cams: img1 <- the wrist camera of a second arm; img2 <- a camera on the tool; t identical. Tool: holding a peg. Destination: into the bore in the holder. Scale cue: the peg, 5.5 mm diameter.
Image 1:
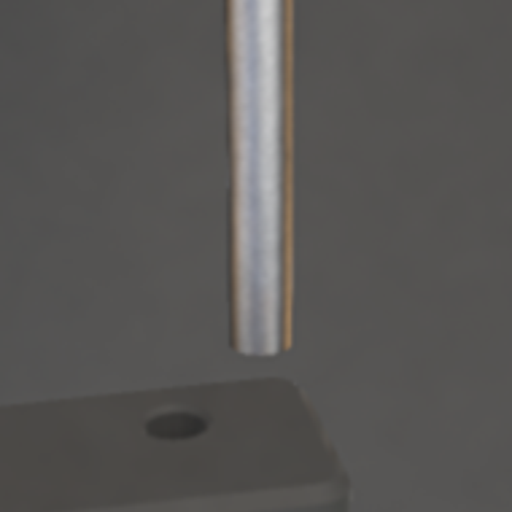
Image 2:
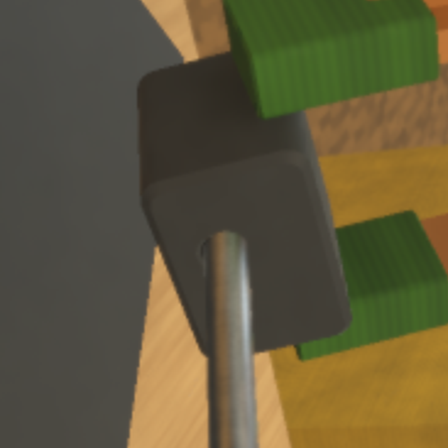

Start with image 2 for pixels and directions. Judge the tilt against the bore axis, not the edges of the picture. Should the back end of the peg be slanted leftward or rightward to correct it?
It should be slanted rightward.

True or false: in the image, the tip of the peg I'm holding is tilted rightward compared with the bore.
True
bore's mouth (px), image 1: (175, 421)
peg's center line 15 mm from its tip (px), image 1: (259, 179)
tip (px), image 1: (260, 342)
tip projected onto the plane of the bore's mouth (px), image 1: (261, 423)
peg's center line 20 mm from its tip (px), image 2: (230, 360)
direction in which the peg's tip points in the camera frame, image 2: [-0.03, -0.77, 0.64]
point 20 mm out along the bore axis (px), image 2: (231, 358)
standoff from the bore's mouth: 8.1 mm
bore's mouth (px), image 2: (221, 252)
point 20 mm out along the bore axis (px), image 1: (164, 215)

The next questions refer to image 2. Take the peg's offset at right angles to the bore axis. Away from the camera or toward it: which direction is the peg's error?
Toward the camera.
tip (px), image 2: (226, 248)

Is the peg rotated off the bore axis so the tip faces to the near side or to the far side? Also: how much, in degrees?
1° to the far side
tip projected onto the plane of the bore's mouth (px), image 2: (222, 208)
